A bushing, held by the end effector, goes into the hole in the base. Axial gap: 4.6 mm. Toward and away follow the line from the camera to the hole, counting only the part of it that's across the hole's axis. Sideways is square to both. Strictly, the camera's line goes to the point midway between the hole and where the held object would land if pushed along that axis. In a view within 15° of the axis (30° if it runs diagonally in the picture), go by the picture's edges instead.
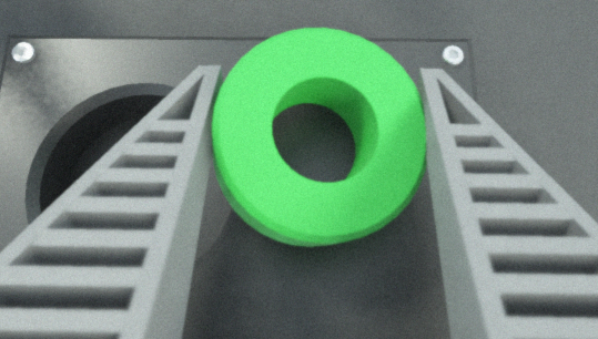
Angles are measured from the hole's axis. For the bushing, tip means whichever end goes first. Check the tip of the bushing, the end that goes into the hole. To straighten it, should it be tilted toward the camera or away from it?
Toward the camera
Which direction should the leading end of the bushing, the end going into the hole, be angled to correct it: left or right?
right
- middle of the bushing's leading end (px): (310, 148)
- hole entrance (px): (136, 181)
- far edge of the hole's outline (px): (101, 100)
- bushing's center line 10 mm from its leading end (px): (319, 136)
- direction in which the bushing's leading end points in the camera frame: [-0.18, 0.25, 0.95]
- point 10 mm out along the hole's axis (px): (121, 169)
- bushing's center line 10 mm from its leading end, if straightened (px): (311, 132)
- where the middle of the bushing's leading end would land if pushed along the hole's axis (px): (309, 154)
